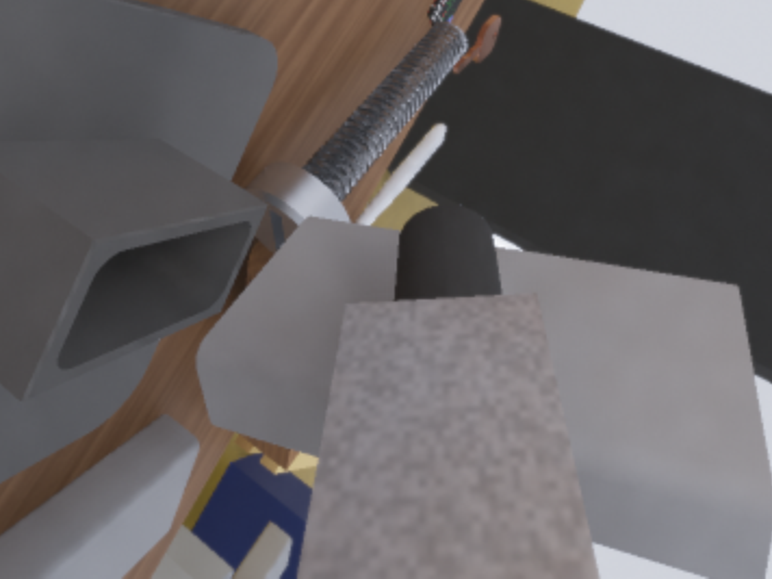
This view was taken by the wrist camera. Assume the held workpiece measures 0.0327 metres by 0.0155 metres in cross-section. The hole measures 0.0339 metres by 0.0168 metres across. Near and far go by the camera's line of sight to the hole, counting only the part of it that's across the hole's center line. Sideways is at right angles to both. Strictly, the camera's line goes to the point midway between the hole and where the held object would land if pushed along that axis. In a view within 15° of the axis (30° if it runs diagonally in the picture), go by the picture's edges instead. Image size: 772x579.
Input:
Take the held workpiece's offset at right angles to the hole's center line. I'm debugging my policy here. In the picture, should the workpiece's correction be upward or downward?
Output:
Downward

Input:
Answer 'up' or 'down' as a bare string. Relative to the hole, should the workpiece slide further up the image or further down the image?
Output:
down

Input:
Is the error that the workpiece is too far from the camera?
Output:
Yes

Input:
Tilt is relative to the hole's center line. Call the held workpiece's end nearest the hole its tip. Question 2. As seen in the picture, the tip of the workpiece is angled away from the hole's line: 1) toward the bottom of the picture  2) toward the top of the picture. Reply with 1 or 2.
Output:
1

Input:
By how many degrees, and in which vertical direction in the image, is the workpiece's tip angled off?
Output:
16° down

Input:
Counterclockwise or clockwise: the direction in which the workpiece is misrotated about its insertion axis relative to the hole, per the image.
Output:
counterclockwise

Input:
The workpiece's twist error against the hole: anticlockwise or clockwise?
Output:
The twist error is anticlockwise.
